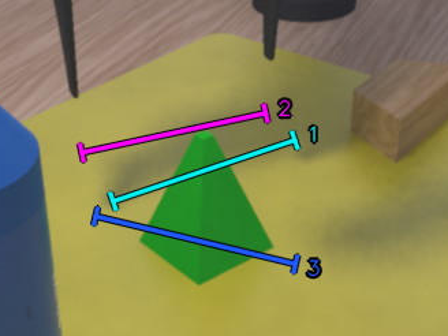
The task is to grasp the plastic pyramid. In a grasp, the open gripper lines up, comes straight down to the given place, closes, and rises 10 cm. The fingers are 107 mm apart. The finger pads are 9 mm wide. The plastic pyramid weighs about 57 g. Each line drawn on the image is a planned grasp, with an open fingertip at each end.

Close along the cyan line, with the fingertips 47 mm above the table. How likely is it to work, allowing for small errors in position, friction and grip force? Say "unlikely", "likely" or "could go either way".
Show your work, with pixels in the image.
Open fingertips: (113, 201) and (294, 140)
Way in: clear.
The fingers overlap it by 18 mm from their tips.
Width at the pads: 19 mm
Once gripped, the pads press on it about 20° from head-on.
Weight: about 57 g
Center of mass: (205, 214), 3 mm horizontally from the middle of where it's gripped
The pads can hold that.
Answer: likely
